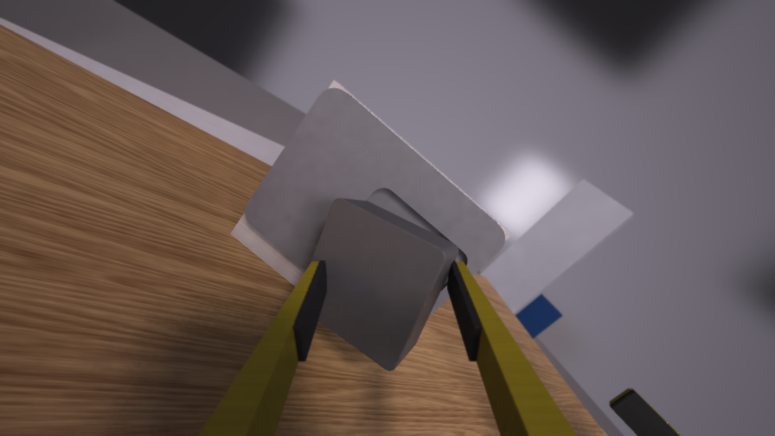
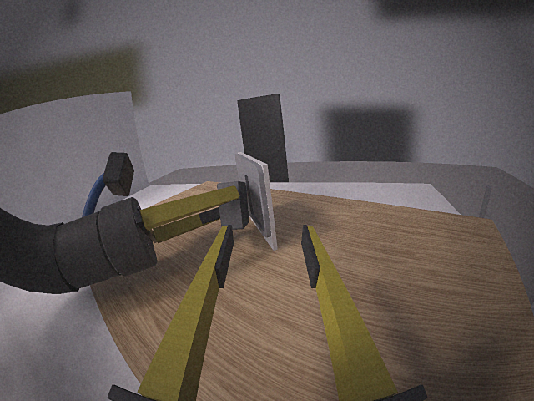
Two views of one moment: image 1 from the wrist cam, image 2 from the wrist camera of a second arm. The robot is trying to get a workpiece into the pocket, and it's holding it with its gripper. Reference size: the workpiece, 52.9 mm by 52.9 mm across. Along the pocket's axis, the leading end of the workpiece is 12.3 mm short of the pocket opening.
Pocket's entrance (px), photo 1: (389, 262)
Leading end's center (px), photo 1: (387, 271)
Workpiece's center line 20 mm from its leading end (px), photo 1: (367, 279)
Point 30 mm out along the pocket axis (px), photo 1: (379, 291)
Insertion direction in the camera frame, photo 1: [0.15, -0.26, 0.95]
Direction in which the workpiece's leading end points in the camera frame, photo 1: [0.41, 0.00, 0.91]
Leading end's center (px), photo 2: (244, 203)
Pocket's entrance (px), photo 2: (254, 202)
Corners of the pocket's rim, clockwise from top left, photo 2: (244, 173), (258, 185), (265, 234), (251, 214)
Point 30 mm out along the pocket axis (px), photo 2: (230, 208)
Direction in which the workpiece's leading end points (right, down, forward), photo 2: [0.99, -0.10, -0.05]
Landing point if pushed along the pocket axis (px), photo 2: (254, 201)
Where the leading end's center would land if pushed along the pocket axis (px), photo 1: (390, 261)
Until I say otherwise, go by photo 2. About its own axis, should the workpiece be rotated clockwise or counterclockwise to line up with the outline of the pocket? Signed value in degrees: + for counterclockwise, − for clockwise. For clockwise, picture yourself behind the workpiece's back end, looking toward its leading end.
-19
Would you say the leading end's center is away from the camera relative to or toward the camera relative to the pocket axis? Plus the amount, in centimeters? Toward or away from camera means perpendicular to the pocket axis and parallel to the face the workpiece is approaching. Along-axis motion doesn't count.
Toward, 0.04 cm
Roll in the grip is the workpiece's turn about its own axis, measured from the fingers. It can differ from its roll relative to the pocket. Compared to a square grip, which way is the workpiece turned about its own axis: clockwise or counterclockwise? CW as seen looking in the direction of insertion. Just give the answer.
Clockwise
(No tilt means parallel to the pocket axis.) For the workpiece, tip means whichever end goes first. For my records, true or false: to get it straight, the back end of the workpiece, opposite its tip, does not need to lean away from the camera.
True
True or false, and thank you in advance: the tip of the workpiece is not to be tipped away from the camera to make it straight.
False
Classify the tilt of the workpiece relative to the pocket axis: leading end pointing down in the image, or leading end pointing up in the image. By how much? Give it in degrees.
Down, 9°
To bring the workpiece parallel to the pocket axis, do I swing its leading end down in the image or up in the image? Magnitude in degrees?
Up, 9°
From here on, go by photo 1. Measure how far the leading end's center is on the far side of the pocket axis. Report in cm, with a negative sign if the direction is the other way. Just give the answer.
-0.09
